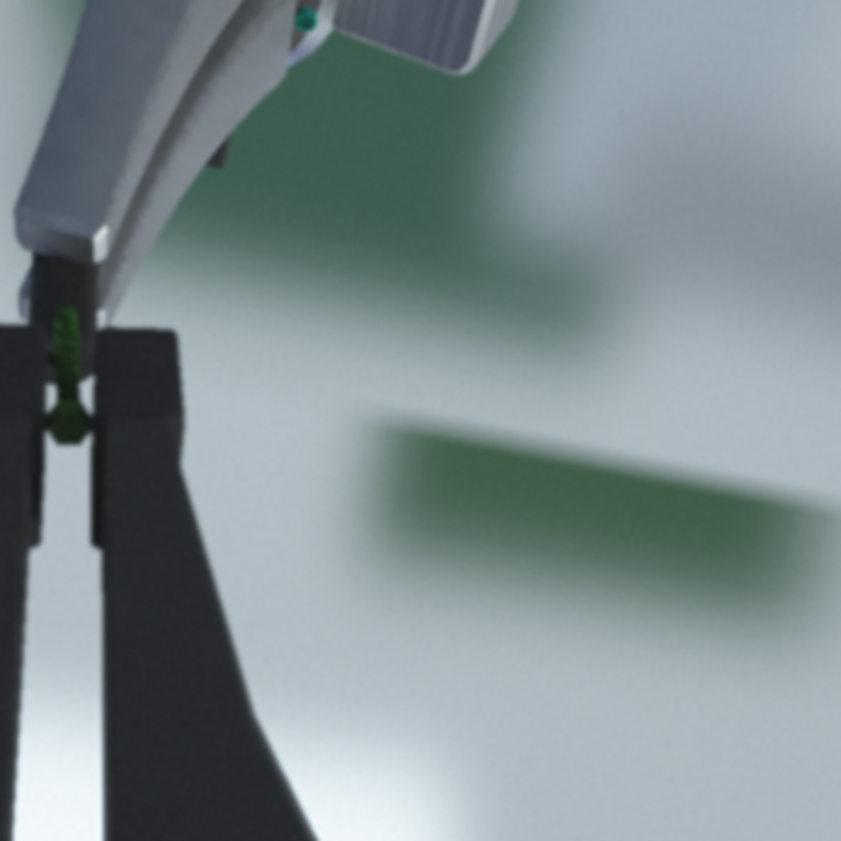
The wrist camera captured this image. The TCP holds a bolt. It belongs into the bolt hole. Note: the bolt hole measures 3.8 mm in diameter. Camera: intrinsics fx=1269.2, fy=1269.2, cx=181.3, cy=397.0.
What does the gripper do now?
Swing the bolt's tail end 12 deg away from the camera, pivoting on its tip. Shift the bolt 9.1 mm away from the camera. Then slide it straight in.
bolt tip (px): (66, 316)
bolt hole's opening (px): (61, 363)
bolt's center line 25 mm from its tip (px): (69, 428)
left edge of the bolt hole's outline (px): (47, 362)
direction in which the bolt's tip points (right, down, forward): [-0.09, -0.56, 0.83]
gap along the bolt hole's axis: 0.6 mm
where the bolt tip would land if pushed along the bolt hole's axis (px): (66, 313)
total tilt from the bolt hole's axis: 12 deg
